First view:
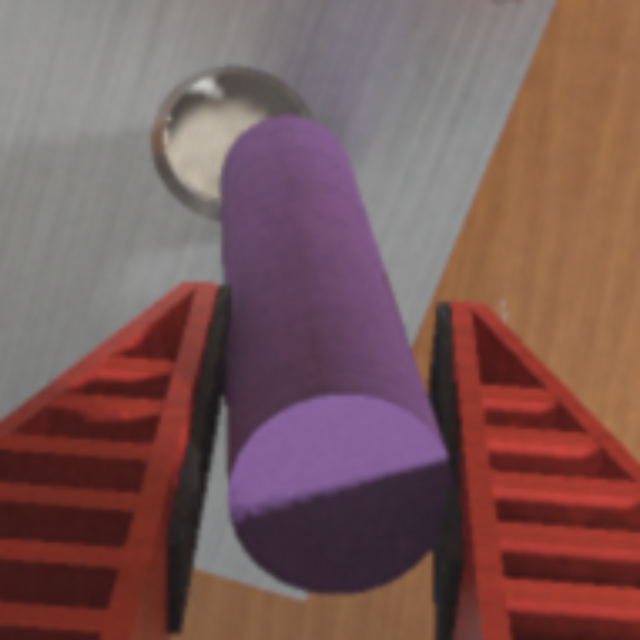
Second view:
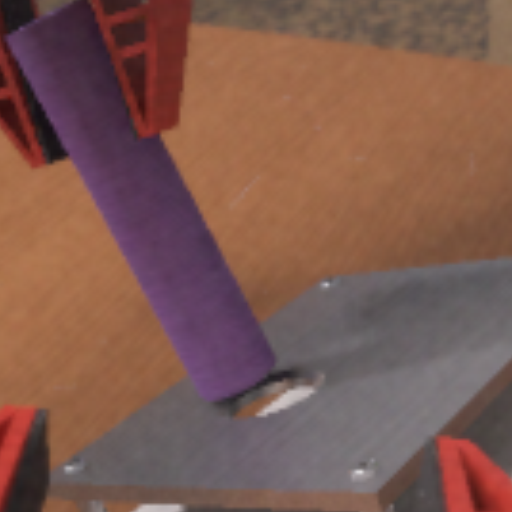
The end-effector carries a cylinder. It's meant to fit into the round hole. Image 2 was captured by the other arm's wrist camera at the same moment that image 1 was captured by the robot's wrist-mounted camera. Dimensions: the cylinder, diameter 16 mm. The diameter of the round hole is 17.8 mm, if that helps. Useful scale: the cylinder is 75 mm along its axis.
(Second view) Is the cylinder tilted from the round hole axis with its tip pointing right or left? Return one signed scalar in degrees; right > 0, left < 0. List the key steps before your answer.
Tip at [238, 376]
50 mm back along its center line: [112, 141]
If it were straight, that would be at [150, 123]
The difference has a component of 41.2 px left
At about 5.63 px/mm, that's 41.2 / 5.63 = 7.3 mm
Its back end leans asin(7.3 / 50) = 8° that way, so its tip points right
So: 8
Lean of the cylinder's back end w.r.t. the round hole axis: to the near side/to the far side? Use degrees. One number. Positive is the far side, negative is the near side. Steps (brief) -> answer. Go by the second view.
If it were straight, the cylinder would be seen about 72° from end-on
It's seen about 70° from end-on
Its back end leans 72 - 70 = 2° to the near side, so its tip points to the far side
So: -2
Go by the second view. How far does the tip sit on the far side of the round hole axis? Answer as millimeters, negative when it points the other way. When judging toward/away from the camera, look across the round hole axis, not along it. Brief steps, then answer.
The second view: tip at [238, 376], round hole at [270, 392]
The first view: tip at [286, 180], round hole at [235, 146]
Let g be the gap along the axis, d the offset away from the second view's camera, and s the offset to the right in the second view
s ≈ -4.6 mm
In the second view it looks 4.8 mm out along the axis: 0.95 g + 0.32 d = 4.8
In the first view it looks 6.9 mm across the axis (right is positive): 0.64 d - 0.76 s = 6.9
Solving: g = 3.3 mm, d = 5.3 mm
So: 5.3
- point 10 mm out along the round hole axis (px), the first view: [227, 178]
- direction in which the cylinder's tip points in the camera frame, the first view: [-0.07, -0.31, 0.95]
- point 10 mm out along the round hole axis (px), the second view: [253, 343]
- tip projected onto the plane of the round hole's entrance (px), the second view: [243, 392]
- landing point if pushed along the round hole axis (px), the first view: [288, 169]
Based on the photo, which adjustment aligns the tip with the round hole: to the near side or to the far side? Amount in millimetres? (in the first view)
1.5 mm to the near side
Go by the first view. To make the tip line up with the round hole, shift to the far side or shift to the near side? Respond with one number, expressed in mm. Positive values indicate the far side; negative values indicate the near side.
-1.5
